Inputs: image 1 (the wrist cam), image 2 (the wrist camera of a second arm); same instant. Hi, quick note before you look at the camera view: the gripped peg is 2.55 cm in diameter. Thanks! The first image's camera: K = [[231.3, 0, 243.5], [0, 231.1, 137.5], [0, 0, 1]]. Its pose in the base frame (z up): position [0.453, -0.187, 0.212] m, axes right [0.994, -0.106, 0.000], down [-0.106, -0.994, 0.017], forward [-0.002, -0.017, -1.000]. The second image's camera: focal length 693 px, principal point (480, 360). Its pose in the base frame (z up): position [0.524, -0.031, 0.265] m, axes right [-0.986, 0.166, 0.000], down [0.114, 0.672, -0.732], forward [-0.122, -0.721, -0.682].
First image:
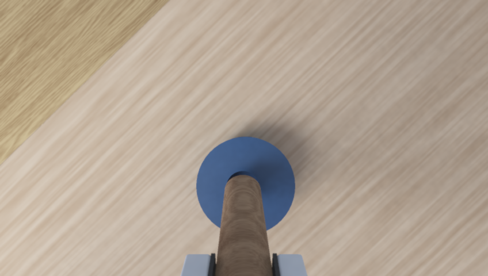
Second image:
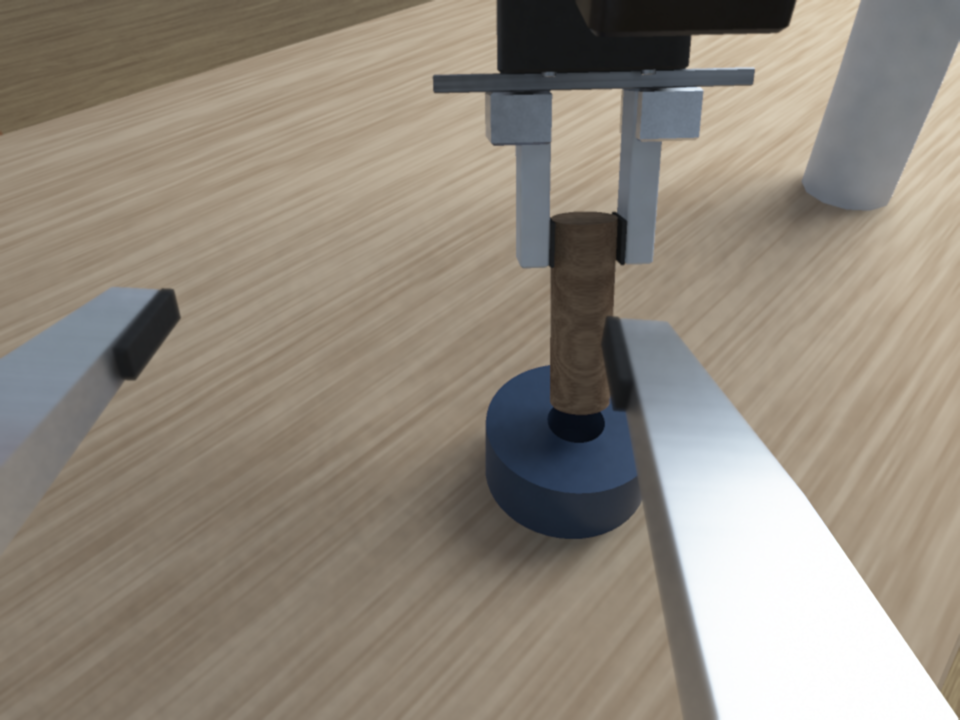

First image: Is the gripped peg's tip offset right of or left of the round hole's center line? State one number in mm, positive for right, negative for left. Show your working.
Tip at (242, 190), round hole at (242, 187)
Gap along the axis ≈ 14.2 mm
Pushed straight in, it lands at (242, 186)
Its miss has a component of 0.0 px left
Scale that way ≈ 1.3 px/mm
Offset = 0.0 / 1.3 = 0.0 mm
Answer: 0.0
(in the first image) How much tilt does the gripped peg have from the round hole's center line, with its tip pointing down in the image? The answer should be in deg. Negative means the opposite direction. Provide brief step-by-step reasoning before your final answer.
Tip at (242, 190)
50 mm back along its center line: (243, 246)
If it were straight, that would be at (242, 215)
The difference has a component of 33.9 px down in the image
At about 1.98 px/mm, that's 33.9 / 1.98 = 17.1 mm
Its back end leans asin(17.1 / 50) = 20° that way, so its tip points up in the image
Answer: -20
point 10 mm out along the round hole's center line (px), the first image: (242, 190)
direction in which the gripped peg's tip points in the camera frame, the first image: [-0.01, -0.36, 0.93]
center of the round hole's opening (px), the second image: (576, 420)
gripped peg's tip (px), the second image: (579, 400)
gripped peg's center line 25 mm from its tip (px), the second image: (580, 347)
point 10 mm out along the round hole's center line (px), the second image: (578, 405)
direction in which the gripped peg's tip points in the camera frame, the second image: [0.03, 0.92, 0.39]
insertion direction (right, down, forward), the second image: [0.00, 0.73, 0.68]
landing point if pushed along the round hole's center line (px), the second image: (576, 422)
